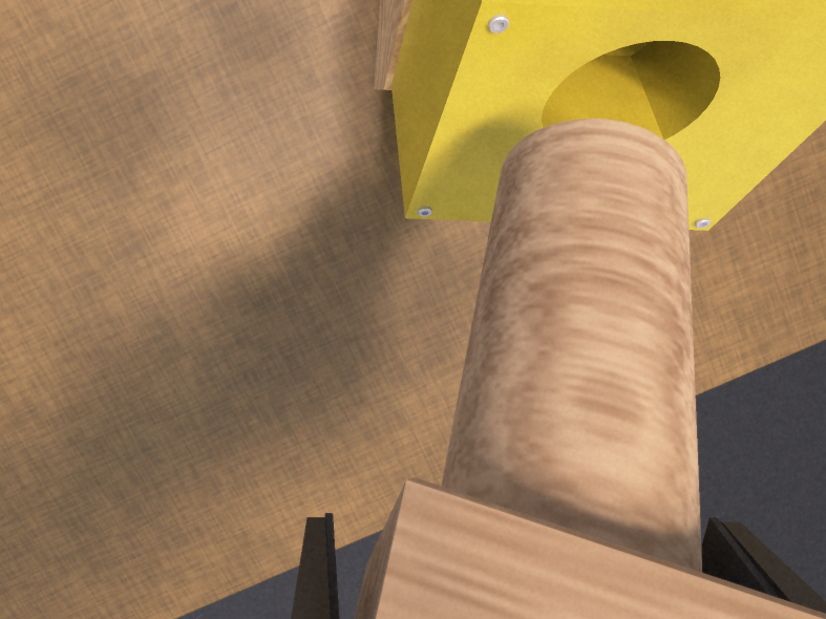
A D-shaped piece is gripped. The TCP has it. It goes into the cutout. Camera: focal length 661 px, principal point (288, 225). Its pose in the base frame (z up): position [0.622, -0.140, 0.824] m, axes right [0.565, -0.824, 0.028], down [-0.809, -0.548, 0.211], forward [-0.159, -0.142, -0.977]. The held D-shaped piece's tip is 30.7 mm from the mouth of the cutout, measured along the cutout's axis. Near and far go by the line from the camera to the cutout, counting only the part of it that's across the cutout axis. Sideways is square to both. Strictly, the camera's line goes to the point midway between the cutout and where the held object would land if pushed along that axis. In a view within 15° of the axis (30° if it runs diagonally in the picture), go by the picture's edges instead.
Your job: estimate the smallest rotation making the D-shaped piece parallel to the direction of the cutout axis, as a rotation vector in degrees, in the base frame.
[12, 5, 13]
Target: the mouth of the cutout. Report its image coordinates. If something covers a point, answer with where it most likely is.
(627, 104)
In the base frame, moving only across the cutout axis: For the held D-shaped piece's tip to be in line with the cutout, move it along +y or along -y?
-y
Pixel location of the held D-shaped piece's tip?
(588, 179)
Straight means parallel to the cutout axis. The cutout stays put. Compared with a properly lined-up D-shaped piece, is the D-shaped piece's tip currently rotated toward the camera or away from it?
The tip is rotated 13° away from the camera.
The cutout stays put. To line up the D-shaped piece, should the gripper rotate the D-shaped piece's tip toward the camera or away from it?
Rotate the tip 13° toward the camera.
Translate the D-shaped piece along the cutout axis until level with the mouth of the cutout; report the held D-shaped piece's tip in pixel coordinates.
(560, 87)
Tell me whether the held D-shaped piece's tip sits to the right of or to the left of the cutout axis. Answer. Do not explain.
left
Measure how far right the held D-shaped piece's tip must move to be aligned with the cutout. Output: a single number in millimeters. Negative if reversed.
13.7
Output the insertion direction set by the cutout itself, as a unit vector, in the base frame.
[0.59, 0.37, -0.72]
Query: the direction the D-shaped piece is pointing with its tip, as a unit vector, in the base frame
[0.70, 0.07, -0.71]
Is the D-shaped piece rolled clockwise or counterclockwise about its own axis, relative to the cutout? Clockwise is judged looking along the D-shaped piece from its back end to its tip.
counterclockwise
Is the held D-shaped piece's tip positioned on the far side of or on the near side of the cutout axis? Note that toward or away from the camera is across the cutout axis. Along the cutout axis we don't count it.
near side
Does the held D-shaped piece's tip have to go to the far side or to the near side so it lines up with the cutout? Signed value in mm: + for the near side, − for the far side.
-16.0
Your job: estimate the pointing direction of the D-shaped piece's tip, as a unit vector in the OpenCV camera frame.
[0.32, -0.75, 0.57]
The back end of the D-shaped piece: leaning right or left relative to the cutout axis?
left
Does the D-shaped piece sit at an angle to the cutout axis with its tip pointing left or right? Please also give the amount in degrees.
13° right
